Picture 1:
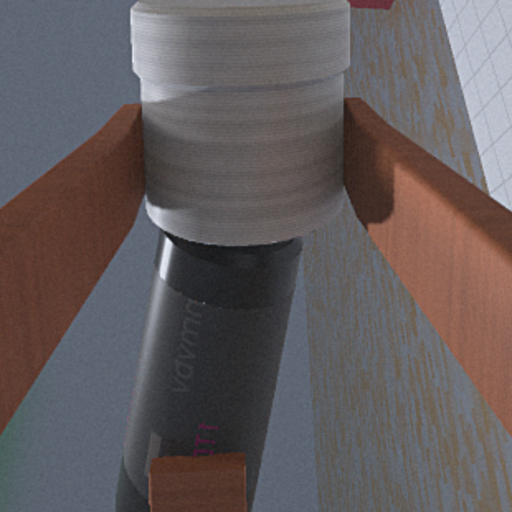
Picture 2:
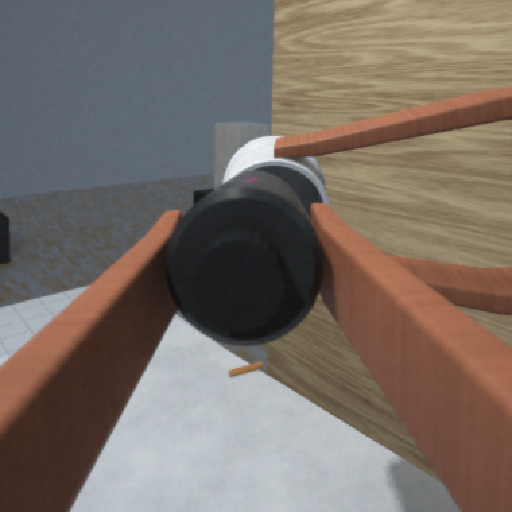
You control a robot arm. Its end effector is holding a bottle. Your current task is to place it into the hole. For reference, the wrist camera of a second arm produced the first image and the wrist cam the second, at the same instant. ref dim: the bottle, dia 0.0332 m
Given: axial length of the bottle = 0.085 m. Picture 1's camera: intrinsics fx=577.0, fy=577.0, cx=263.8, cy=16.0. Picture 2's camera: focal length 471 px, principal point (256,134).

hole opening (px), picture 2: (274,215)
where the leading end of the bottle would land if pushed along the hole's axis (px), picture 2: (257,208)
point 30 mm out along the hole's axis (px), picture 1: (248,326)
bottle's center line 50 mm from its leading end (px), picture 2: (249,245)
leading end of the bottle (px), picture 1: (234,220)
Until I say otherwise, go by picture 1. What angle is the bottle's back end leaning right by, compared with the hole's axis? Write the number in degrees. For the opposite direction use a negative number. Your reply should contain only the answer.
-11
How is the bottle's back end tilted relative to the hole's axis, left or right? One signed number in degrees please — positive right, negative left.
-11
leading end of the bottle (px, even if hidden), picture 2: (257,216)
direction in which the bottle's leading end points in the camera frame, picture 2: [0.04, 0.02, 1.00]
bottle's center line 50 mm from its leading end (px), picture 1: (198,417)
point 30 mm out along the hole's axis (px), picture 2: (274,247)
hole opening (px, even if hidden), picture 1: (245,198)
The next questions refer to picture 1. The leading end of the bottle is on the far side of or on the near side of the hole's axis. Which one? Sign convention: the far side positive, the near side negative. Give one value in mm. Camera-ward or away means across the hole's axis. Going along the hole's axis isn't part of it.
6.1
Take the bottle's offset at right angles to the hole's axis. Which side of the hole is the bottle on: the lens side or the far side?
the far side
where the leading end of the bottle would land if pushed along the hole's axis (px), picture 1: (233,187)
